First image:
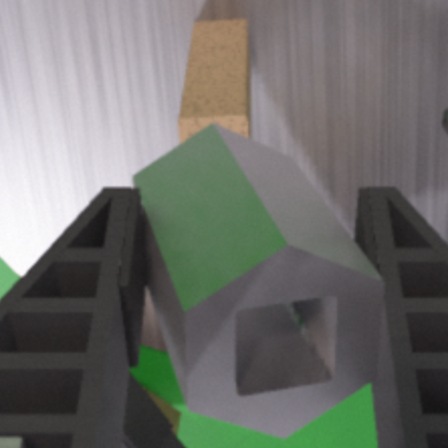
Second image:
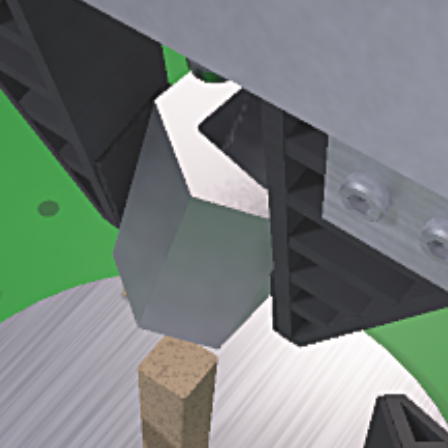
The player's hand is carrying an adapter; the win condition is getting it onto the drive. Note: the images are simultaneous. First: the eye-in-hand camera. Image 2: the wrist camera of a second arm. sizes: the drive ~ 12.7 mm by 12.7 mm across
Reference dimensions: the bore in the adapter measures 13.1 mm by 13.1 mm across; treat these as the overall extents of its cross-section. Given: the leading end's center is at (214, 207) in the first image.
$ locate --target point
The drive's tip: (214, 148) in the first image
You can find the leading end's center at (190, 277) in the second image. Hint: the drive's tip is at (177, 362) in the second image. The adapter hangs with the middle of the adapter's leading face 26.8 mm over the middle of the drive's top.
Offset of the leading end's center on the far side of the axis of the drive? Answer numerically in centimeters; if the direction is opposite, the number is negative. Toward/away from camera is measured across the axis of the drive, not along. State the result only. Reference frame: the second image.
0.14

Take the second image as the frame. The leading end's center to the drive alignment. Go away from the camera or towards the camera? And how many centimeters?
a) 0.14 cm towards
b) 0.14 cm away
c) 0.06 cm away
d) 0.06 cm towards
a

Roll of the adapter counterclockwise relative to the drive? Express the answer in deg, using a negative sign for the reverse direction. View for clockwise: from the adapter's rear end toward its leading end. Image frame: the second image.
-4

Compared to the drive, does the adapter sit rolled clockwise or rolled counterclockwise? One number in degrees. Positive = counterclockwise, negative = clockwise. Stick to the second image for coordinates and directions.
-4

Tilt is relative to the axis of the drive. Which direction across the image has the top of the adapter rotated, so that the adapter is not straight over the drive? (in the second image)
Right

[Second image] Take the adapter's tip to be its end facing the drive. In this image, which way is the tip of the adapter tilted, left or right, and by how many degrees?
Left, 13 degrees

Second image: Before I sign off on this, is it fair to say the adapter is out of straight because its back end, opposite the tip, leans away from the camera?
No

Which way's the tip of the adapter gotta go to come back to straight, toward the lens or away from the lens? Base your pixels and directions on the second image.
Toward
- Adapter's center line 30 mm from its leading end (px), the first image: (266, 308)
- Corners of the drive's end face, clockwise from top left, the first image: (177, 118), (247, 114), (251, 177), (183, 181)
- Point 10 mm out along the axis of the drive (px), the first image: (213, 173)
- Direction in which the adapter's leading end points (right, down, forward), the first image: [-0.26, -0.45, 0.85]
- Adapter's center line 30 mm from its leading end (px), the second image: (241, 175)
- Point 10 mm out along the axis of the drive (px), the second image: (178, 335)
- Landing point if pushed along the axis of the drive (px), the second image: (187, 357)
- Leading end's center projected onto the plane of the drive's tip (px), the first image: (218, 137)
